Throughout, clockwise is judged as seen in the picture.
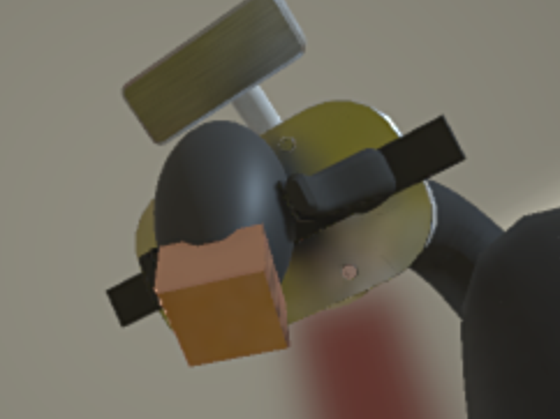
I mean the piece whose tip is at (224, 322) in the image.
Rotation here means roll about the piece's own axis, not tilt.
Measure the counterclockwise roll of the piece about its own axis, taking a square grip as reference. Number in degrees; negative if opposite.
-17
